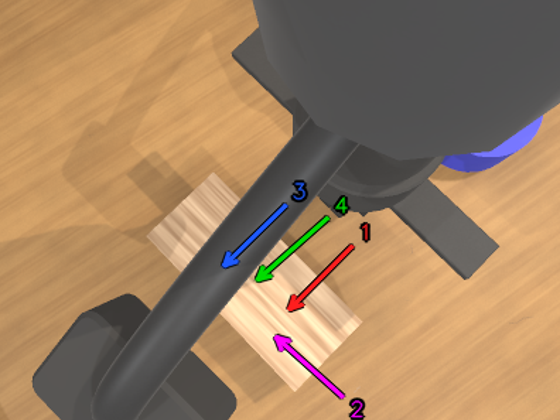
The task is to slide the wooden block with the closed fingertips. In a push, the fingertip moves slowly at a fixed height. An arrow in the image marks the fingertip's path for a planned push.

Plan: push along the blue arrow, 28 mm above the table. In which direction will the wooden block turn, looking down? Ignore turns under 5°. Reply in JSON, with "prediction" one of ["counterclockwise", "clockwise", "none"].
{"prediction": "counterclockwise"}
